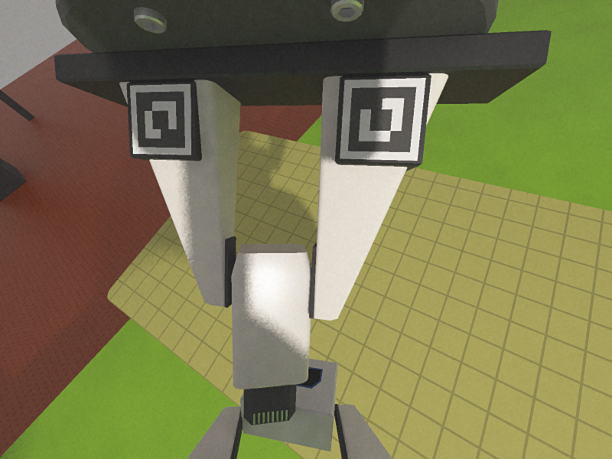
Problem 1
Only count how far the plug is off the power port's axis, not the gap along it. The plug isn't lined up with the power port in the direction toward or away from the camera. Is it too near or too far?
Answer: Too near
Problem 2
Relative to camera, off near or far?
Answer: Near
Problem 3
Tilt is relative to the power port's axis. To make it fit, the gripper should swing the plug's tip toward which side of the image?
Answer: Right
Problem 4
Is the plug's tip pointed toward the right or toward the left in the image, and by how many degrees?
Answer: Toward the left, 2°
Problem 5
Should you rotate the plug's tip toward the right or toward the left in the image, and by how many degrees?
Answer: Toward the right, 2°
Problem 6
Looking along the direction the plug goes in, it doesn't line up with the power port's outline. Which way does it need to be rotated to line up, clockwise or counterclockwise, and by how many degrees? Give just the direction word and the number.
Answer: clockwise 21
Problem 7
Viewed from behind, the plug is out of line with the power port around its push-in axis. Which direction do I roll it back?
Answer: Clockwise
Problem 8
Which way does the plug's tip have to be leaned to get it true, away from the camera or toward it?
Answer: Away
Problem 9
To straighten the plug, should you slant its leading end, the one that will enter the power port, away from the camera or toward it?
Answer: away
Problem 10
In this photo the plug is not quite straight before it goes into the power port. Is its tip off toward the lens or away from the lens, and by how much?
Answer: Toward the lens, 7°
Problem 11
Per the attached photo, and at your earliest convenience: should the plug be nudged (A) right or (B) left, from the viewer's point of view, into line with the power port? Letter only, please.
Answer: A
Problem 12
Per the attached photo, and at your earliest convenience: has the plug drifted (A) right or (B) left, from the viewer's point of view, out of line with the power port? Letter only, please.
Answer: B
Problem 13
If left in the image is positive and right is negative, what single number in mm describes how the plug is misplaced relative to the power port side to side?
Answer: +9 mm
